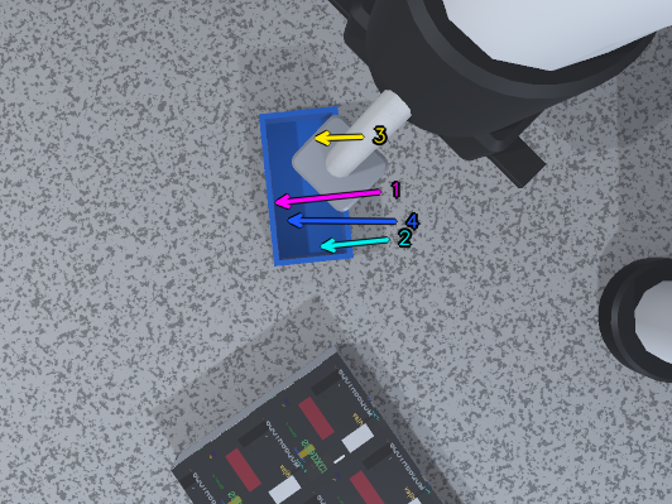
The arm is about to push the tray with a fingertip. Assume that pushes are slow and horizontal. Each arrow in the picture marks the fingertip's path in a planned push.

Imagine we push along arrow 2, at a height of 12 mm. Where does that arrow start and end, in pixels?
From (387, 239) to (323, 246)

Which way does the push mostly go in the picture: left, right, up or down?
left

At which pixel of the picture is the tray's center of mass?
(305, 187)

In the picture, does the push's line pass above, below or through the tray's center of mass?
Below it

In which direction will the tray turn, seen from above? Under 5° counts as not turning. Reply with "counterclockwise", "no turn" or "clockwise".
clockwise
